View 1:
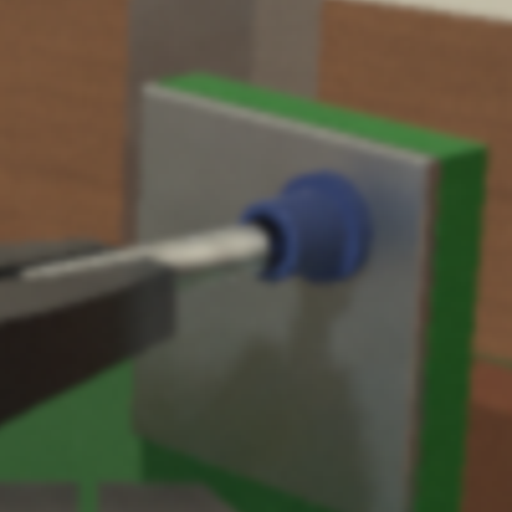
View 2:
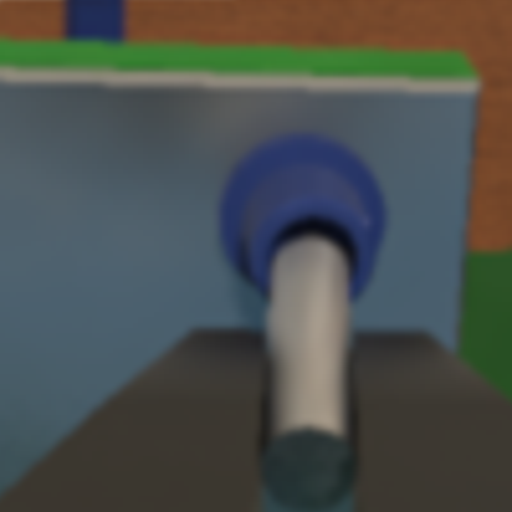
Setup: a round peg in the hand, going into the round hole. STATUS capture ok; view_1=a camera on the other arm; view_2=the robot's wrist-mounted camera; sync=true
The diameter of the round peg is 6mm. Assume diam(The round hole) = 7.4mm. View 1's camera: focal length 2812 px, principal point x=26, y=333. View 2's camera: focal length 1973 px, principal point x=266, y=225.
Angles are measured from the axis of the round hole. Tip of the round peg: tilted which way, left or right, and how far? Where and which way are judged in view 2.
5° to the right
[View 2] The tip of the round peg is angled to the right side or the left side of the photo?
It is angled to the right side.
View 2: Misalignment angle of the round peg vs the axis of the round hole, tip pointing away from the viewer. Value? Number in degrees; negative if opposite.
1
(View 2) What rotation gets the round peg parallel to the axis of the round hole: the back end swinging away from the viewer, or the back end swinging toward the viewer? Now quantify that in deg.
away, 1 degree
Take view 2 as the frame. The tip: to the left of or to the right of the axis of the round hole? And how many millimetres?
left, 0.6 mm
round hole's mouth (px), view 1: x=265, y=242
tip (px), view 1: x=251, y=249
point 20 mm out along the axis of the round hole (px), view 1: x=151, y=272
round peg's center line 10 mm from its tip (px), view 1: x=190, y=262
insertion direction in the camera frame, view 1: [0.73, -0.20, 0.65]
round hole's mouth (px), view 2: x=313, y=259
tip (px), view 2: x=310, y=274
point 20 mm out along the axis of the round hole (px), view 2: x=339, y=354
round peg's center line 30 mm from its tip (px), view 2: x=309, y=431
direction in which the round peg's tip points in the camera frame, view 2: [0.02, -0.32, 0.95]
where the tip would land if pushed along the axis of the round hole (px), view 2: x=307, y=265
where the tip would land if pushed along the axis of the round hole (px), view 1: x=262, y=246
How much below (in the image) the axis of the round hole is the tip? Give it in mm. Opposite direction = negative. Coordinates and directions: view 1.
0.3
